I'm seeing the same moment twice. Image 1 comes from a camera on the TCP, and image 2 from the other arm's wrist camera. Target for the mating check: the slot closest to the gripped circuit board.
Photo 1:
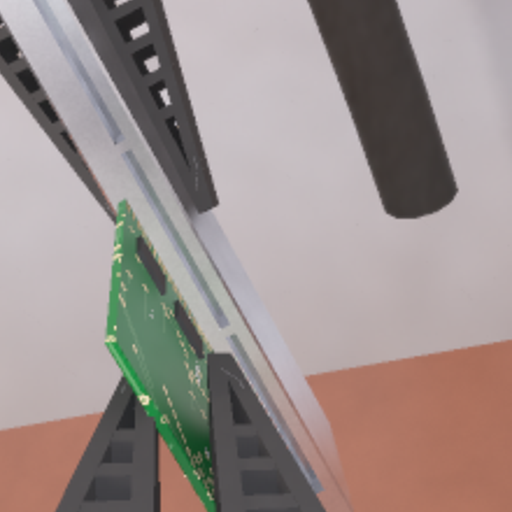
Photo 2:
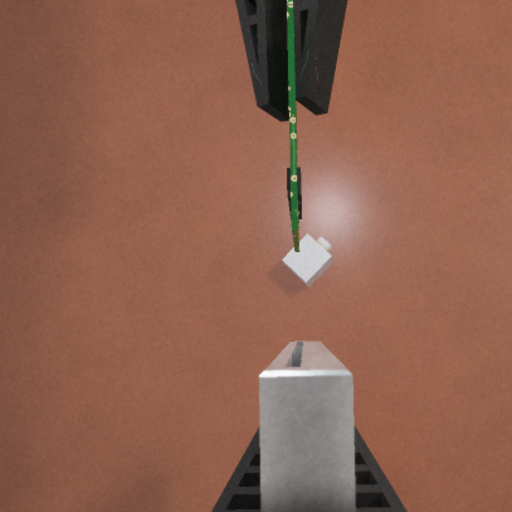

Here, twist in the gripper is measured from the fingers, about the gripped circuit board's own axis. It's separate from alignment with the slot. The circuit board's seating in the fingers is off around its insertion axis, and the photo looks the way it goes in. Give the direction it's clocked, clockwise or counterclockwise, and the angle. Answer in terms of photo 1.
counterclockwise, 26°

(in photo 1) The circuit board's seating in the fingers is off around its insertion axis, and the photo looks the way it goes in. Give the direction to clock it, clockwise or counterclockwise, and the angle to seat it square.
clockwise, 26°
